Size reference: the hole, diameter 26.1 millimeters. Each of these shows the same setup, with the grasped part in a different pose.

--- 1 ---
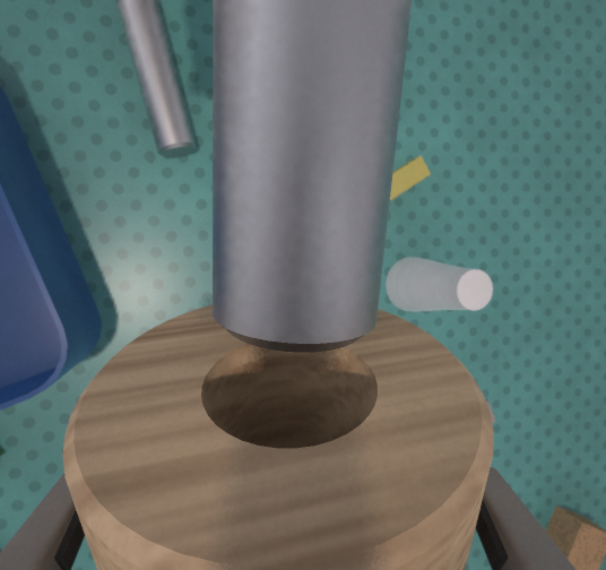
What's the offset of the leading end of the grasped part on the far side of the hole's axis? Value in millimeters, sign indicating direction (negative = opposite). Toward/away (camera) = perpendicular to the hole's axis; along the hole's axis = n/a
2.7

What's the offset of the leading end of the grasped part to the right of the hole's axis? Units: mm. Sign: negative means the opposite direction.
0.9

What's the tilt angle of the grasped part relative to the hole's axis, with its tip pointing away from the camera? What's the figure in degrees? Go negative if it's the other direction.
-9

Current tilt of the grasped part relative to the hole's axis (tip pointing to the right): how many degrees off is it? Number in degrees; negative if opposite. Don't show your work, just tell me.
-5

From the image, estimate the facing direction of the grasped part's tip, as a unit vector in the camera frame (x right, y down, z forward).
[-0.05, 0.97, 0.24]

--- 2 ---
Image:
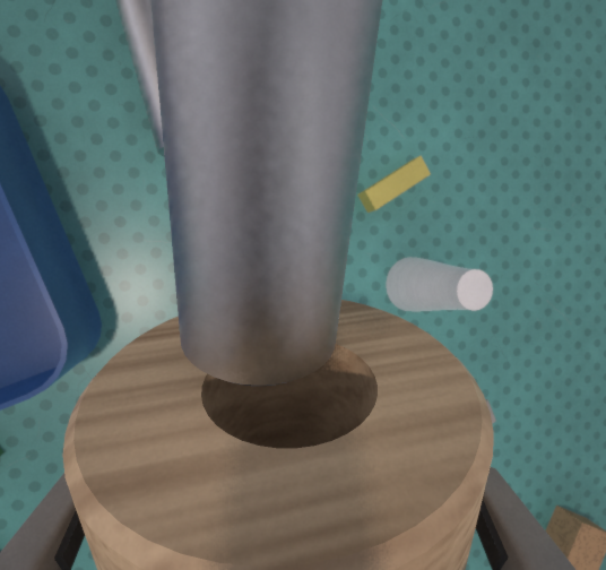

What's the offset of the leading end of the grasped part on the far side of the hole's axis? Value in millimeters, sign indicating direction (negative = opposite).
4.9

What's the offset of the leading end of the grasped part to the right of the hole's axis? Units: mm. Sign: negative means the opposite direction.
-4.3

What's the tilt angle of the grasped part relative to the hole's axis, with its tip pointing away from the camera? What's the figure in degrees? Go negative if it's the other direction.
4

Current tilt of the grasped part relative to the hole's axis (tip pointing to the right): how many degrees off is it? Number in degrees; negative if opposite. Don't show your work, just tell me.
-5

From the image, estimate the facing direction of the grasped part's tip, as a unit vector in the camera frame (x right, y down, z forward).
[-0.05, 0.89, 0.45]

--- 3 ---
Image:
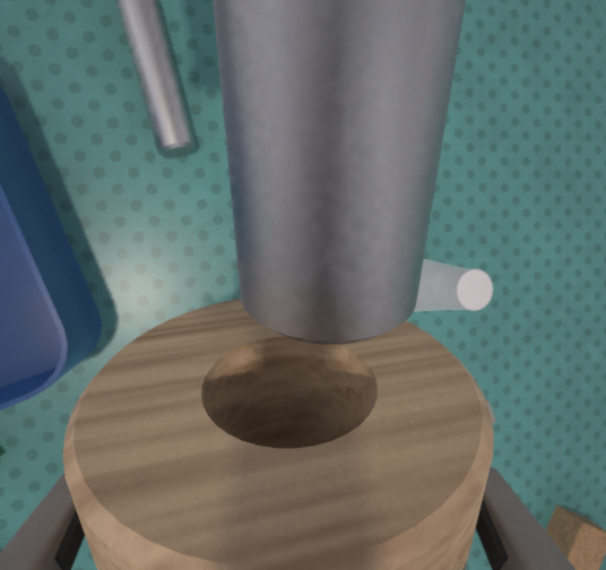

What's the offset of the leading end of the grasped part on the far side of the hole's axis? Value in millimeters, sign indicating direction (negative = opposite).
1.4

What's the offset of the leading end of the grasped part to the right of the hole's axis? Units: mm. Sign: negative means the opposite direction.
5.5

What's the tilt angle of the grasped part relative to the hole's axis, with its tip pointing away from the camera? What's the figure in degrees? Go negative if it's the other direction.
6

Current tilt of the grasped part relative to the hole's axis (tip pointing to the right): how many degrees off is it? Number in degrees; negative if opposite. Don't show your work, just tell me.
-1

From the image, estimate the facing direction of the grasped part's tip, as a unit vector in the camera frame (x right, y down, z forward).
[0.03, 0.88, 0.48]
